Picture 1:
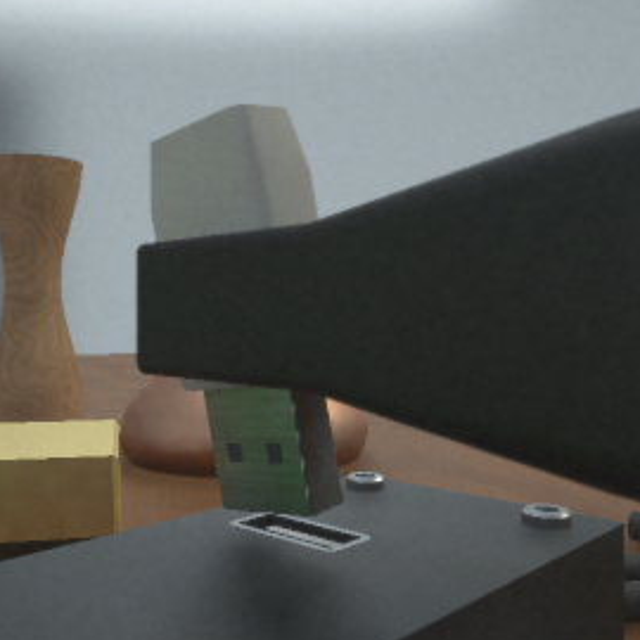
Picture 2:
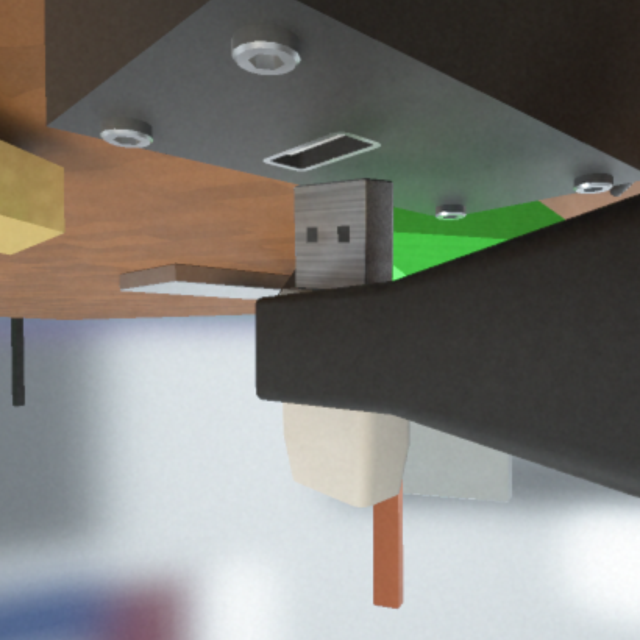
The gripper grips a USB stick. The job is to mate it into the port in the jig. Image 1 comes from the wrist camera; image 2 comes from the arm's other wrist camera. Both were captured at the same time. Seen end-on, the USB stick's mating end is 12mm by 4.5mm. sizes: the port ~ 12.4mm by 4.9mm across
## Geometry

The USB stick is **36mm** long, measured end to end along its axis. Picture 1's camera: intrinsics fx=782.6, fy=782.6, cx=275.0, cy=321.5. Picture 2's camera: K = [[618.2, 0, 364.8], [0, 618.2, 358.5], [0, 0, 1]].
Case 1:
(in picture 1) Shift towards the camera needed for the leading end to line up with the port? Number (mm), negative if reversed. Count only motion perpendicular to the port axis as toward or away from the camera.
-2

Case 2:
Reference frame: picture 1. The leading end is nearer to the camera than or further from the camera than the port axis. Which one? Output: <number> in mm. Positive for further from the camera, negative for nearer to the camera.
-2

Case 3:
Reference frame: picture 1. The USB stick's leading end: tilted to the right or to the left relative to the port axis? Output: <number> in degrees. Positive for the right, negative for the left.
9

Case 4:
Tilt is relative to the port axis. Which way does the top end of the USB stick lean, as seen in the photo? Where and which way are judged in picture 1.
Left
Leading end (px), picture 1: (281, 506)
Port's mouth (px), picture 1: (297, 530)
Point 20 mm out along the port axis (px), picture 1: (296, 323)
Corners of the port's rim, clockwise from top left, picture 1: (235, 523), (270, 513), (364, 537), (330, 549)
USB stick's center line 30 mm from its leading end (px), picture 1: (227, 189)
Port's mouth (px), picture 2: (319, 152)
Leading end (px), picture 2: (341, 183)
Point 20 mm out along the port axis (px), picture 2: (320, 334)
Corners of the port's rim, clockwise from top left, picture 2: (267, 160), (341, 133), (375, 144), (301, 169)
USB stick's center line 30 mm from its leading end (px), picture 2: (344, 439)
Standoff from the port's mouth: 3 mm
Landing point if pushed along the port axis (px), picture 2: (341, 157)
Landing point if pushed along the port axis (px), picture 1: (281, 537)

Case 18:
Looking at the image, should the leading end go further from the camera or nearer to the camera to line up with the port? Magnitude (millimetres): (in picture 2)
Nearer, 1 mm

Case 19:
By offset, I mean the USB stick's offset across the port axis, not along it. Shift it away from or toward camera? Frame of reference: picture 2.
Toward
